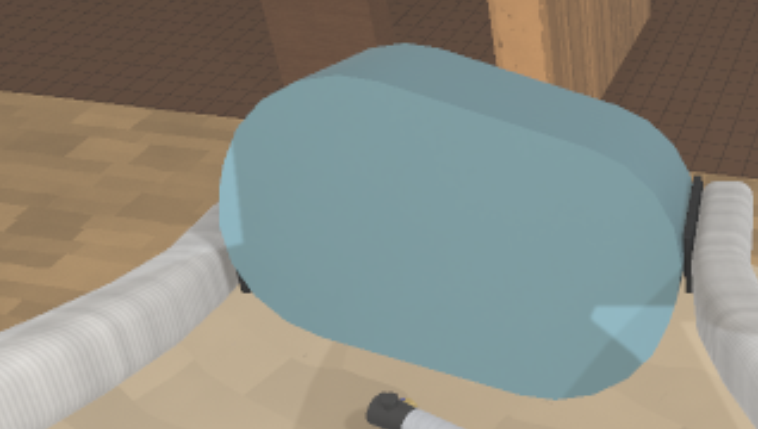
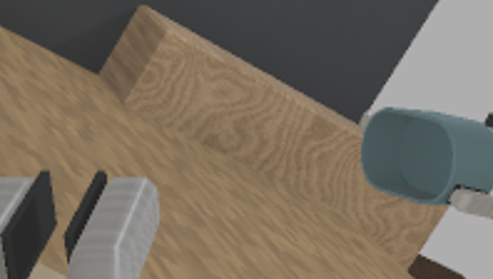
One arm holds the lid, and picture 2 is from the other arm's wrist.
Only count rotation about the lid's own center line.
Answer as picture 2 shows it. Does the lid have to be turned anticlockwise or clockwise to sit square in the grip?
clockwise
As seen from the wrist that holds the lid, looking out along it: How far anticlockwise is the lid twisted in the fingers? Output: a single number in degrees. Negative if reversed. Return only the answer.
-18.4
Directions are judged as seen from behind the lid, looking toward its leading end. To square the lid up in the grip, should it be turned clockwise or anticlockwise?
anticlockwise
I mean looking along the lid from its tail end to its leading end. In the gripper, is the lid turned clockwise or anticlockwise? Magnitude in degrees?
clockwise, 18.4°
